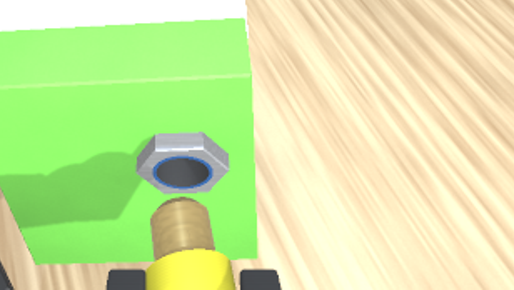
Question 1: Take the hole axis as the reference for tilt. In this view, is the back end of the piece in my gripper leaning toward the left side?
No

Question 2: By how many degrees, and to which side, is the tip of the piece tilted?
8° to the left

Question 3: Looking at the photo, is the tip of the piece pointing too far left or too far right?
It's pointing too far left.

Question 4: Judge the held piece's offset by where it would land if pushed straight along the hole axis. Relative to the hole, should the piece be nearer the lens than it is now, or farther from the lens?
Farther

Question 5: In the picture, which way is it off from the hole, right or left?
left

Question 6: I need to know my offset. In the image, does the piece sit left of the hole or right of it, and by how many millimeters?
Left of it, 1 mm
